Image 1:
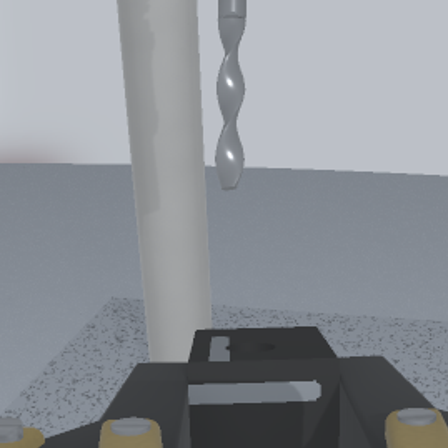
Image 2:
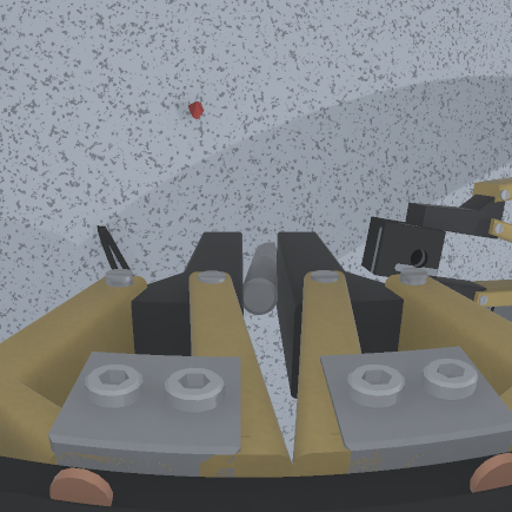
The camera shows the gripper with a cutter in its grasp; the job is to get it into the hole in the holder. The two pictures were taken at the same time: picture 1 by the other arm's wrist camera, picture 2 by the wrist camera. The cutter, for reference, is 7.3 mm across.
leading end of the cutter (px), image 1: [229, 188]
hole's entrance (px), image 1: [250, 347]
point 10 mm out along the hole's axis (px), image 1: [248, 285]
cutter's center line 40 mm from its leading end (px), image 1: [231, 35]
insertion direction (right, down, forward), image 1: [0.03, 1.00, 0.09]
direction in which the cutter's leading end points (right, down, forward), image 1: [-0.01, 1.00, -0.03]
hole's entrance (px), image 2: [419, 258]
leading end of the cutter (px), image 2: [266, 250]
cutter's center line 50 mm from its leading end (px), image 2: [262, 273]
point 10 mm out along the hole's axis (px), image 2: [428, 263]
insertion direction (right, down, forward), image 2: [-0.02, 0.00, 1.00]
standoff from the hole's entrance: 26.3 mm
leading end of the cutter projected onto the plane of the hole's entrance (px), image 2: [260, 239]
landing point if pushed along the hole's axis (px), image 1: [232, 294]
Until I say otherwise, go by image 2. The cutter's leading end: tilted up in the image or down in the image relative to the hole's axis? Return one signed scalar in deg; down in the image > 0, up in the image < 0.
4
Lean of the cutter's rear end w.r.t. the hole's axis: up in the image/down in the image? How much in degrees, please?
up, 4°
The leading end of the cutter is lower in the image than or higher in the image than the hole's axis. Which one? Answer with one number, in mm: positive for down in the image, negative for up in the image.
-9.8
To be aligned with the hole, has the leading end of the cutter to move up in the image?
no
